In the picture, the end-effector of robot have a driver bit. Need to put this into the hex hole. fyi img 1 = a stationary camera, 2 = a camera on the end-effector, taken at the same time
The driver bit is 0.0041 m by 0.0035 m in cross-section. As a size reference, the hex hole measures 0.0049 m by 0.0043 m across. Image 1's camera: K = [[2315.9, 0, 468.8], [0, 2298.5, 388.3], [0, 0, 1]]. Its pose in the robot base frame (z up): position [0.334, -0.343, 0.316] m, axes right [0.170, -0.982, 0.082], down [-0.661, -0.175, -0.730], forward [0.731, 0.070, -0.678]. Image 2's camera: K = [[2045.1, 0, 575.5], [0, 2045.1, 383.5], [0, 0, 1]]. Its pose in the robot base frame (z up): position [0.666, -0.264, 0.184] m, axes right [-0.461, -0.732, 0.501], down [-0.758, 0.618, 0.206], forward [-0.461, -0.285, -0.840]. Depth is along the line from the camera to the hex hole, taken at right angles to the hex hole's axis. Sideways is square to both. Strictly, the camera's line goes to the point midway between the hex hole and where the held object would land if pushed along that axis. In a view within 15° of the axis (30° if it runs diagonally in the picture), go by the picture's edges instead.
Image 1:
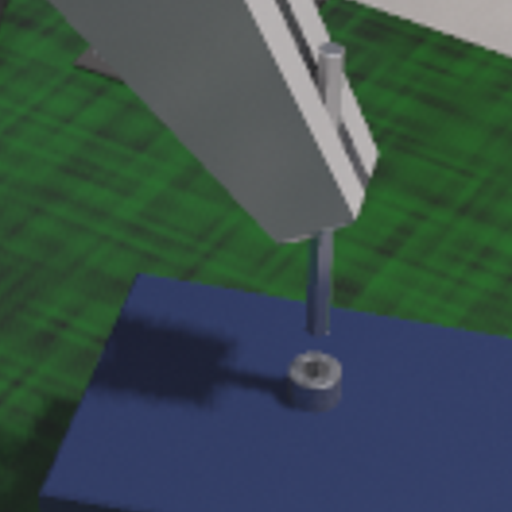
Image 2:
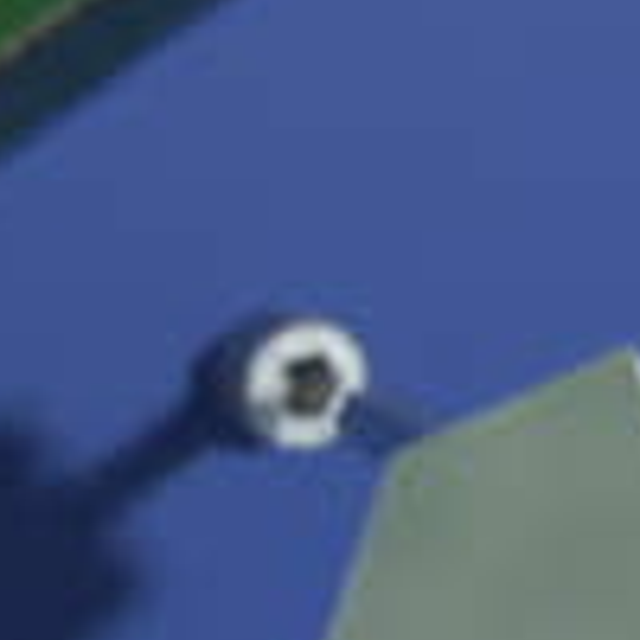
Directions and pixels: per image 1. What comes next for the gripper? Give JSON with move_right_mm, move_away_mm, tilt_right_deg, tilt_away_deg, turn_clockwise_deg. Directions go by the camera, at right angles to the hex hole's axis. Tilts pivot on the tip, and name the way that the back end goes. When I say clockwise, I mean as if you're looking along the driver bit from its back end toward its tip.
{"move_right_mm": 0.0, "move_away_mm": 0.0, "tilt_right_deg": 0, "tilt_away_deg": 0, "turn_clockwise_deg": 0}
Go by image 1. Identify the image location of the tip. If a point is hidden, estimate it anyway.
(317, 330)
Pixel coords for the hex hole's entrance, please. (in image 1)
(315, 368)
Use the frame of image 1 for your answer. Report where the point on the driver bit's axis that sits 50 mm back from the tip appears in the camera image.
(329, 78)
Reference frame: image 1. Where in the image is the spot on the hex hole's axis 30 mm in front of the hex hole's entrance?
(322, 228)
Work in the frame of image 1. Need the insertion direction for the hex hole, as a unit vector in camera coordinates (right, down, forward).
[-0.08, 0.73, 0.68]
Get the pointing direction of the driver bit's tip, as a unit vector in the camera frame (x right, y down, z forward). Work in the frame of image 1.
[-0.08, 0.73, 0.68]
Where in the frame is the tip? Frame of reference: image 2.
(360, 414)
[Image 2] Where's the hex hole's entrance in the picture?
(308, 386)
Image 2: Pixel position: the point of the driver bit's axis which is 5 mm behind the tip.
(393, 431)
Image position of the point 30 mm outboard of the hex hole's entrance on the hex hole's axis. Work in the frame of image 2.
(519, 499)
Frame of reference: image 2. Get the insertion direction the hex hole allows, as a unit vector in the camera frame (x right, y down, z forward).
[-0.50, -0.21, 0.84]
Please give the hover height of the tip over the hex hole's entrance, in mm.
8.5 mm
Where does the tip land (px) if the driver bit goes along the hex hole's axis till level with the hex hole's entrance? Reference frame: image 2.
(308, 386)
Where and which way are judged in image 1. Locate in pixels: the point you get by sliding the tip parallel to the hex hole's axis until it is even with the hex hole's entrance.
(315, 368)
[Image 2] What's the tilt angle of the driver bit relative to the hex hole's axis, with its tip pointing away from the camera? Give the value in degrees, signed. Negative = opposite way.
0.0
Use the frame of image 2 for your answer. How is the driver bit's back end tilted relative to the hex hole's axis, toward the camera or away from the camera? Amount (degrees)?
0.0°
